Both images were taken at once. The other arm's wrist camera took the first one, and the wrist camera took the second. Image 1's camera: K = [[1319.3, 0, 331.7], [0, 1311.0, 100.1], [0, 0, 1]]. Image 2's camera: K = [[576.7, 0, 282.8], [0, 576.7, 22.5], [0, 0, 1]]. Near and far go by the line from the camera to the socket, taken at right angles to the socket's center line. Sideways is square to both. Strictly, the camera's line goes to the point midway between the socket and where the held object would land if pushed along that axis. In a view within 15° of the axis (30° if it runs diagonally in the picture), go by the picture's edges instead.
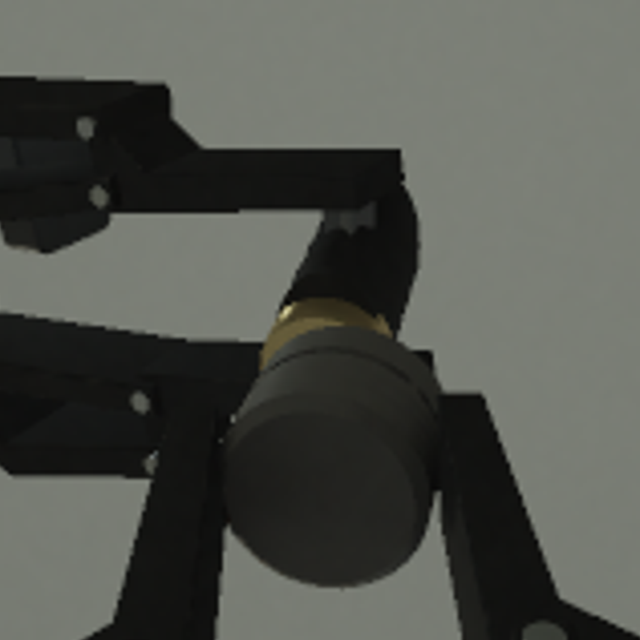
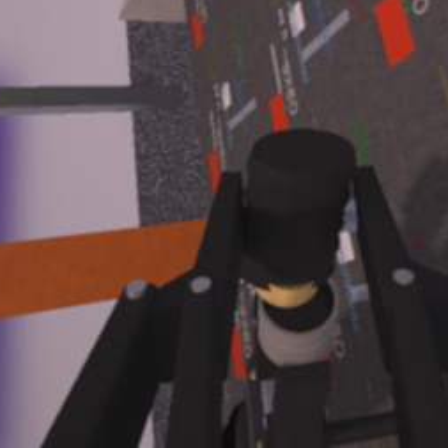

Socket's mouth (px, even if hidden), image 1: [351, 416]
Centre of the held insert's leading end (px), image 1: [321, 371]
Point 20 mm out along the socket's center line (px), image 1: [373, 360]
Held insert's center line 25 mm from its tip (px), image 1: [348, 305]
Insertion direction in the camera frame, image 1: [-0.21, 0.26, -0.94]
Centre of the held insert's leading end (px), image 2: [284, 277]
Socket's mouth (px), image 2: [298, 297]
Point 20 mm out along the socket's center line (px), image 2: [299, 263]
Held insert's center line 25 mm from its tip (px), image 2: [292, 227]
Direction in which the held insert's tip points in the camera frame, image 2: [-0.10, 0.87, 0.49]
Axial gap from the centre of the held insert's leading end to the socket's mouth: 29.2 mm
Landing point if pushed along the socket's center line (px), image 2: [283, 327]
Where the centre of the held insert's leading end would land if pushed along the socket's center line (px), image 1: [282, 454]
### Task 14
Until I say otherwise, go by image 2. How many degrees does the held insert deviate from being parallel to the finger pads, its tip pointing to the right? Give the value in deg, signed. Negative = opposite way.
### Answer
-8
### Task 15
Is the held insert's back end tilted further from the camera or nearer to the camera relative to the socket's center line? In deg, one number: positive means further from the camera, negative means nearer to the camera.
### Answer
1
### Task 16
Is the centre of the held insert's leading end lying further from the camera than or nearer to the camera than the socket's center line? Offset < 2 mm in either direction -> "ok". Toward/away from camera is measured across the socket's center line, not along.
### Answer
Nearer
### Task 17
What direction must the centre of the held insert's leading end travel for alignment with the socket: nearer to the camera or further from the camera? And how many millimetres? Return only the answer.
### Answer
Further, 12.7 mm
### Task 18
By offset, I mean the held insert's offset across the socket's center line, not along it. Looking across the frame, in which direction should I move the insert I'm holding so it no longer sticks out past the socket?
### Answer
To the right.
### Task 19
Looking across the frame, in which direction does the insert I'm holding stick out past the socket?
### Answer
To the left.
